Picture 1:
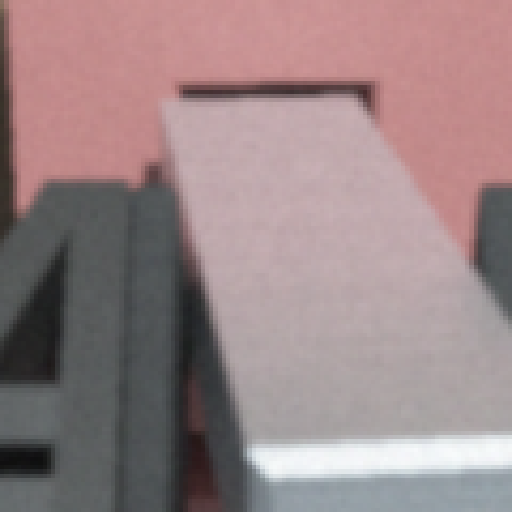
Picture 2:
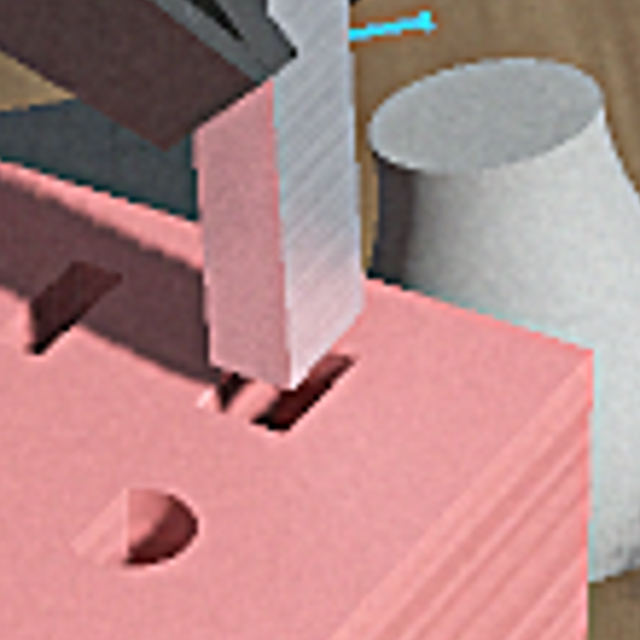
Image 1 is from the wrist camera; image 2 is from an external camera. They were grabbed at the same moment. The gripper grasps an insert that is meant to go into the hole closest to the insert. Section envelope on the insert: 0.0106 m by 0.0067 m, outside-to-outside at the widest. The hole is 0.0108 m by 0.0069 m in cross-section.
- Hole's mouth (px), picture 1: (277, 150)
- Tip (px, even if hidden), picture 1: (257, 157)
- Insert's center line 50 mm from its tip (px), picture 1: (395, 488)
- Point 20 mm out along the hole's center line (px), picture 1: (289, 241)
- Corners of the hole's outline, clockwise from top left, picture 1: (178, 89), (373, 87), (373, 209), (181, 212)
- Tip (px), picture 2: (288, 343)
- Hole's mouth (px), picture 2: (279, 379)
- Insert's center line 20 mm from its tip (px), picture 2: (274, 125)
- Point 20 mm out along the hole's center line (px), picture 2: (275, 152)
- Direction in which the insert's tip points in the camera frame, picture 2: [-0.06, 0.77, 0.63]
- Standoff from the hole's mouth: 0.0026 m
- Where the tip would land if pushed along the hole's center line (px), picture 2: (289, 372)
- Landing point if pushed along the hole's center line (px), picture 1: (256, 147)
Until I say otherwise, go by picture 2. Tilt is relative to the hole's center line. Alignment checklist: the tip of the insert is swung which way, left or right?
right
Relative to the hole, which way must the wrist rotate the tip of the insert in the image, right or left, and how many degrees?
Left, 2 degrees
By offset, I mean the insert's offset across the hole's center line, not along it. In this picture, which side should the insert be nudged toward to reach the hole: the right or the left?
It should be nudged toward the left.
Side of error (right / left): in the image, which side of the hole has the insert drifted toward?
Right
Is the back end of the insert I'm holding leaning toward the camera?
Yes.
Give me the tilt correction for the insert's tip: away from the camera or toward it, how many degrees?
Toward the camera, 3°
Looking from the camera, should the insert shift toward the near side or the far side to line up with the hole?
Near side
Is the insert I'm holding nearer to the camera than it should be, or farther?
It's farther than it should be.
